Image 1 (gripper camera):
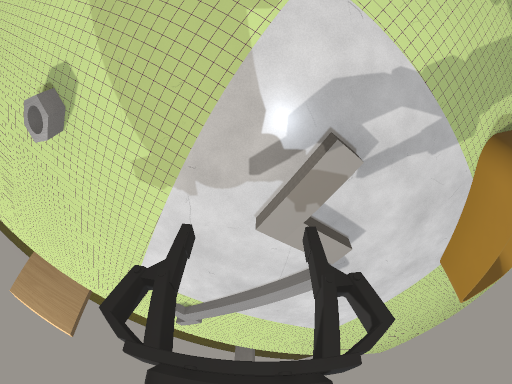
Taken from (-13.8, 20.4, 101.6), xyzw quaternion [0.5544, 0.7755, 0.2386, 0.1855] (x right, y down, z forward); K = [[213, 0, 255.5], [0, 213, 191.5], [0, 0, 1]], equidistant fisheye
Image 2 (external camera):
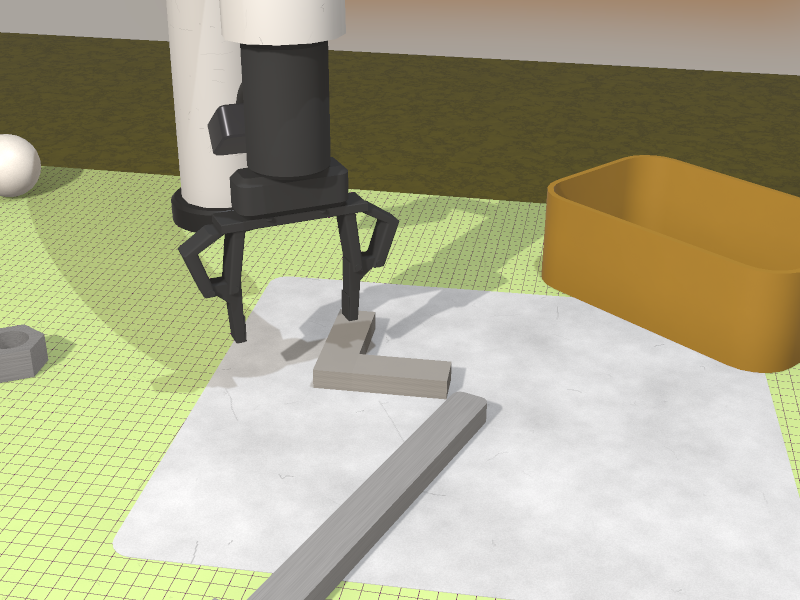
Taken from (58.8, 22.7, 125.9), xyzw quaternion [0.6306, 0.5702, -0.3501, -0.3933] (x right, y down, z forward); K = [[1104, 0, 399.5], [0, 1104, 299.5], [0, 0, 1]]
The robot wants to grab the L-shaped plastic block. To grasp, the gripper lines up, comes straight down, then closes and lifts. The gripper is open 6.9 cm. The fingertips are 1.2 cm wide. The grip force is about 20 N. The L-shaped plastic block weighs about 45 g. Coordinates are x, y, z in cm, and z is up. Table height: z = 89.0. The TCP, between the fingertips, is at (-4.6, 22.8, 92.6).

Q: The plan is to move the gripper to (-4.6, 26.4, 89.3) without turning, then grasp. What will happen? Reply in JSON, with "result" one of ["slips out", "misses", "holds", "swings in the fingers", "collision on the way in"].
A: {"result": "holds"}

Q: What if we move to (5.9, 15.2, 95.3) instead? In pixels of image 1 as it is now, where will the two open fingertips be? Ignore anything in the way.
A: (105, 295) and (166, 310)

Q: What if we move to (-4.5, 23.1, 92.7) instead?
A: (197, 234) and (307, 236)

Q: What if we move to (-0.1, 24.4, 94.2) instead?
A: (203, 290) and (297, 293)
